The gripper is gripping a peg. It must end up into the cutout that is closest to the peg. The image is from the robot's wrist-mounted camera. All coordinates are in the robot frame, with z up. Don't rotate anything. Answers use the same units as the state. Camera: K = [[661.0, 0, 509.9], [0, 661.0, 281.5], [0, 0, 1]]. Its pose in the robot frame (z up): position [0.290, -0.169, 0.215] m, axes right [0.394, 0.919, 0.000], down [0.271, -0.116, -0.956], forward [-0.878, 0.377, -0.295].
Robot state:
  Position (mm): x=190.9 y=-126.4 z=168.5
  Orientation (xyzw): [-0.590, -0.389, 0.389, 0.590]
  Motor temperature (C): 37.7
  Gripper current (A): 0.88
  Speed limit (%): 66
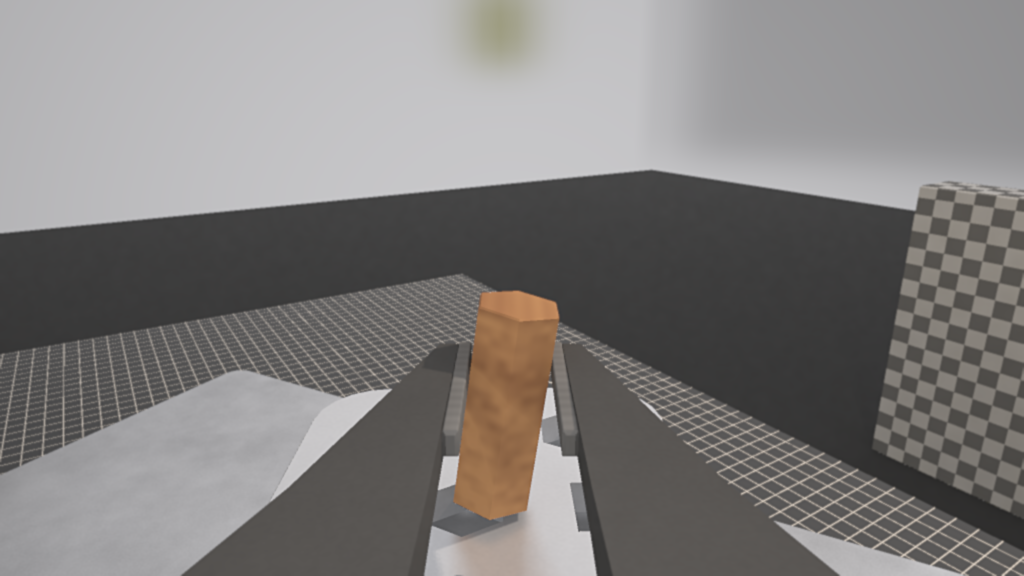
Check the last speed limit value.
66%
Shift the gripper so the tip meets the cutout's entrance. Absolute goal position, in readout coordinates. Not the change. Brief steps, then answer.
Now at x=190.9 y=-126.4 z=168.5
Move by x=-1.4 y=-4.7 z=-2.2
x: 190.9 - 1.4 = 189.5
y: -126.4 - 4.7 = -131.1
z: 168.5 - 2.2 = 166.3
So: x=189.5 y=-131.1 z=166.3
